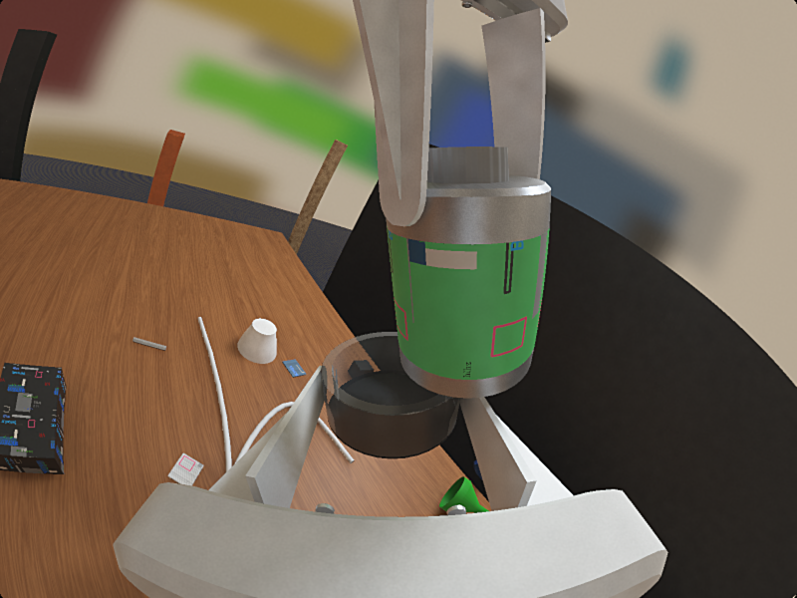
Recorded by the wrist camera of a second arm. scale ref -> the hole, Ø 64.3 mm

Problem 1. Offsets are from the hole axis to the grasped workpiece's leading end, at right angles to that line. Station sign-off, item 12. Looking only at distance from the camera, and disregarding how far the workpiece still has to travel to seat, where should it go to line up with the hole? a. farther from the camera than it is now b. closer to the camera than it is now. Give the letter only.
a
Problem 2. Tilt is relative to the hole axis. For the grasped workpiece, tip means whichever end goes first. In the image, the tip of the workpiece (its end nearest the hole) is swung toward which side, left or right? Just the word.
right
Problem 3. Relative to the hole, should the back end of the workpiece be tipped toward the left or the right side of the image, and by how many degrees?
Toward the right side, 5.5 degrees
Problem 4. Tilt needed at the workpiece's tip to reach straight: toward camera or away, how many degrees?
Toward, 5.7°
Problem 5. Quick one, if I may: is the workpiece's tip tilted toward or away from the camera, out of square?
Away
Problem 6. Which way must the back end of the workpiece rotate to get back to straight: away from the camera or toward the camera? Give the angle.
Away from the camera, 5.7°
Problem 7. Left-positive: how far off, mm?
-35.9 mm
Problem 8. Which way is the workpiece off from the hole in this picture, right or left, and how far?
Right, 35.9 mm
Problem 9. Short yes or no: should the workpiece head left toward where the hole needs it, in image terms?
Yes
